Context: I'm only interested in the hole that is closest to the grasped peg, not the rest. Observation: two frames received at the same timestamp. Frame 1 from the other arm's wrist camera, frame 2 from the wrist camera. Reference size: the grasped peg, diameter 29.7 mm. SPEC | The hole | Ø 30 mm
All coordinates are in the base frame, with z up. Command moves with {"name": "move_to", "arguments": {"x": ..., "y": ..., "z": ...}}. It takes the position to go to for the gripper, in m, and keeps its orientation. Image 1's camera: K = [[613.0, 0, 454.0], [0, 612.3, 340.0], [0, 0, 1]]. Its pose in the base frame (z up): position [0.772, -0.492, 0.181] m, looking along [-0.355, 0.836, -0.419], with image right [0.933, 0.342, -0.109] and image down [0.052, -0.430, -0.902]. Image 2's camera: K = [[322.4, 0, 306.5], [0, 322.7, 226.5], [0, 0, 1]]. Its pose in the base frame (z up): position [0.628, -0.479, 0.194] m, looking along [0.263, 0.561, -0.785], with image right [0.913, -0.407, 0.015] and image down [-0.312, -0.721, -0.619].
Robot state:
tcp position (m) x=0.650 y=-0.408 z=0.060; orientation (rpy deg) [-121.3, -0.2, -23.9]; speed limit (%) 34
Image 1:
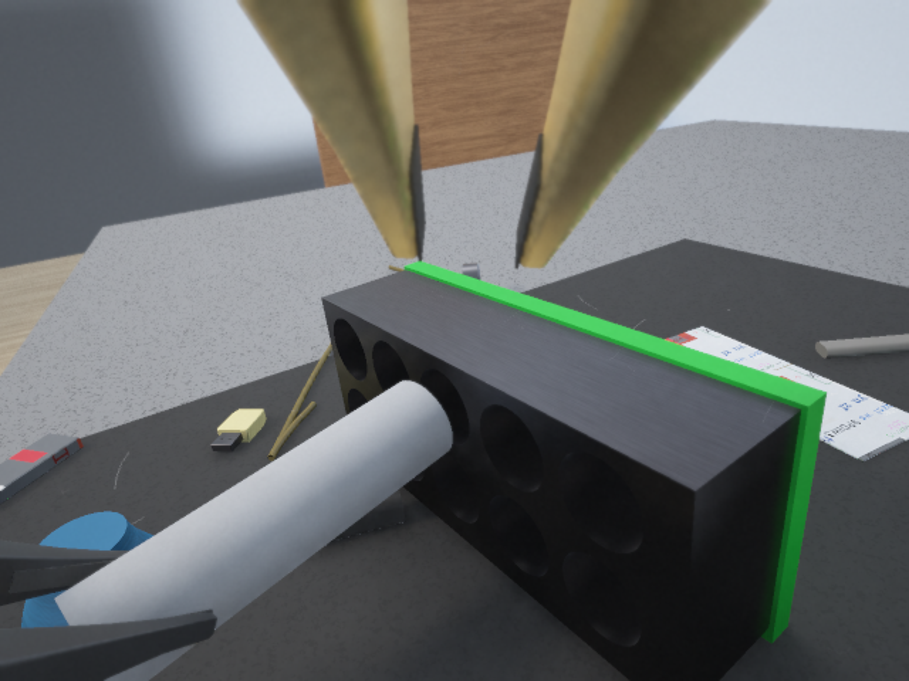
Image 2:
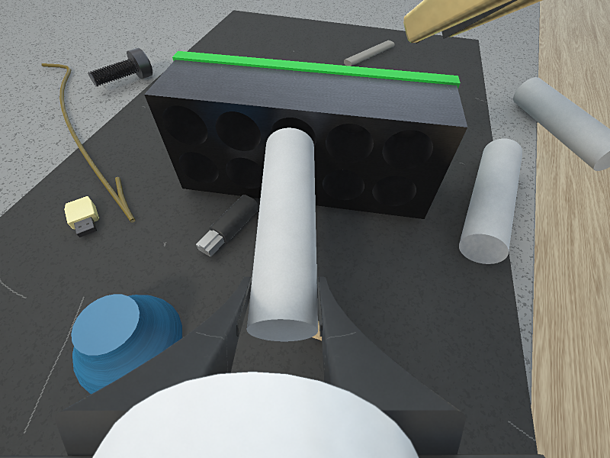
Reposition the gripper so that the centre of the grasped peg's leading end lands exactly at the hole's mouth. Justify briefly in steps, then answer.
Now at x=0.650 y=-0.408 z=0.060
Move by x=0.005 y=0.008 z=0.000
x: 0.650 + 0.005 = 0.655
y: -0.408 + 0.008 = -0.400
z: 0.060 + 0.000 = 0.060
Final answer: {"name": "move_to", "arguments": {"x": 0.655, "y": -0.400, "z": 0.060}}
